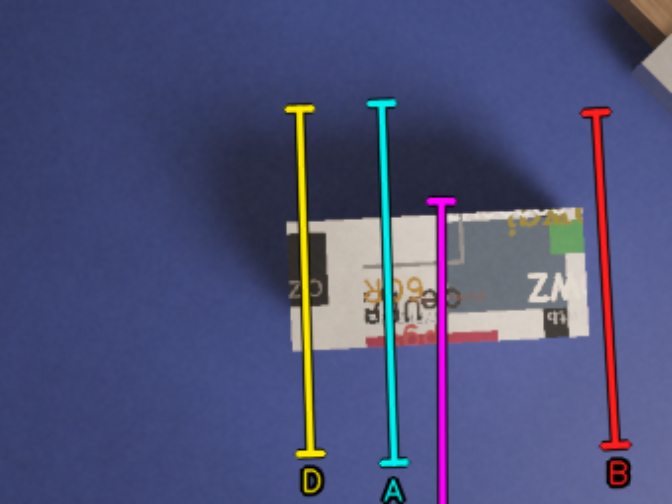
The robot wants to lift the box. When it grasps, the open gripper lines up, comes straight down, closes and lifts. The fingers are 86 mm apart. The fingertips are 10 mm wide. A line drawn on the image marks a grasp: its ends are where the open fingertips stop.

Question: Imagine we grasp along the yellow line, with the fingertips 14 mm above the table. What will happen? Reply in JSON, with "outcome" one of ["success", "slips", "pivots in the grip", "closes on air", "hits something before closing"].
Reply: {"outcome": "success"}
